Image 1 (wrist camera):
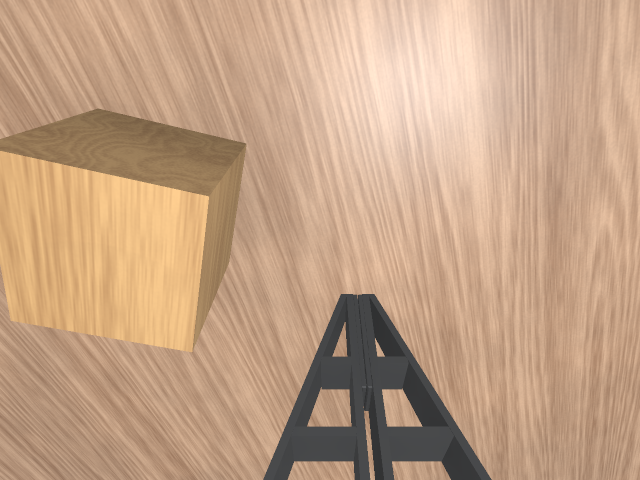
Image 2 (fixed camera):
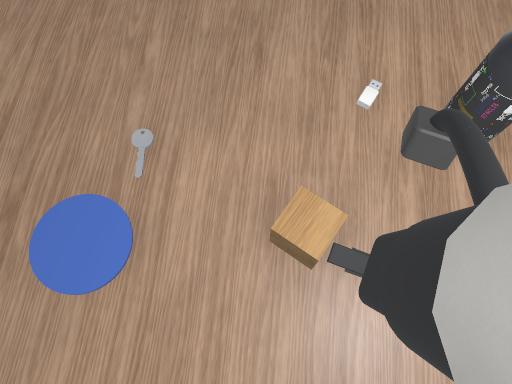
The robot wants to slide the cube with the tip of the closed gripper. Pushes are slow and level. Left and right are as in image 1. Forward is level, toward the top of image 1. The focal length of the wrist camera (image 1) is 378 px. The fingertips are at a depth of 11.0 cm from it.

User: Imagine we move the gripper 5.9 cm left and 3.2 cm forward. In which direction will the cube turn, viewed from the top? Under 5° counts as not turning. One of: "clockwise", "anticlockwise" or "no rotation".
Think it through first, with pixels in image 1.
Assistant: The push goes from [356, 307] to [125, 204].
In image 1, it goes mostly left.
The center of mass is at [142, 222]. Projected to the push's height, it's at [120, 244].
The push's line passes above the center of mass.
Pushing left, above the center of mass, turns it counterclockwise.
Answer: anticlockwise
